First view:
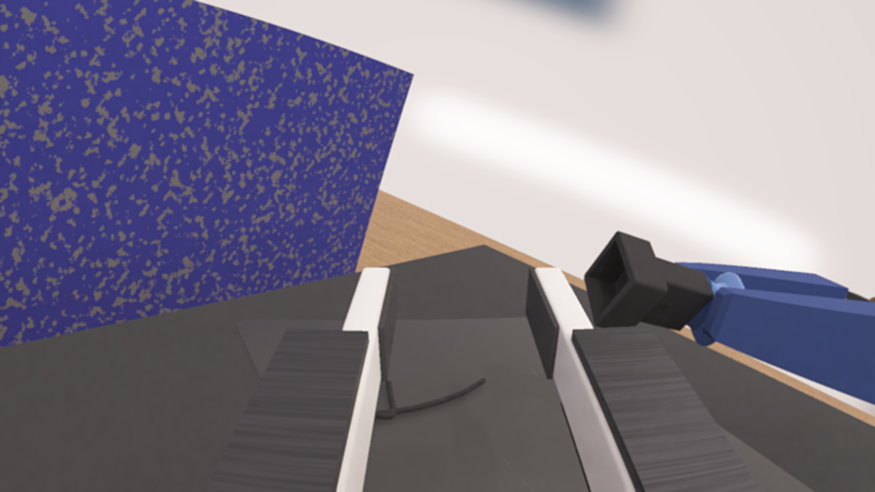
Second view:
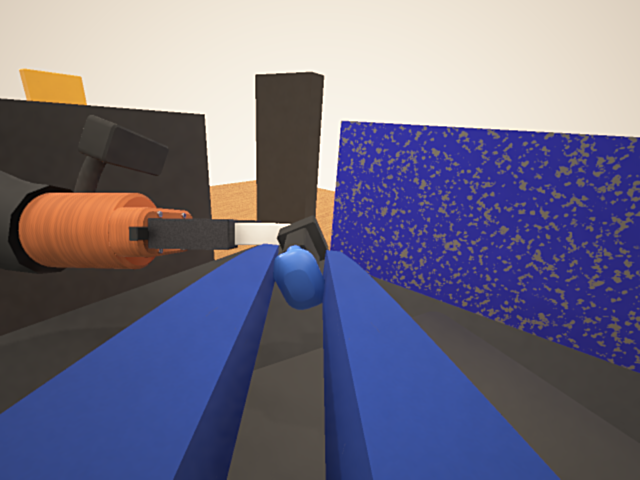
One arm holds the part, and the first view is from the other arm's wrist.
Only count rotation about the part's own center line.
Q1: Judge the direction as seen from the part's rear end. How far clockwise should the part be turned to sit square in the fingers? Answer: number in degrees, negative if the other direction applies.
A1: 29.5
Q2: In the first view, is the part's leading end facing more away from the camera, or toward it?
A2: Toward
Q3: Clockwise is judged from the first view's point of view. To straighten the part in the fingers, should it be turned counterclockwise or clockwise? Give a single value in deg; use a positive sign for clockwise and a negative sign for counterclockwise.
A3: -29.5
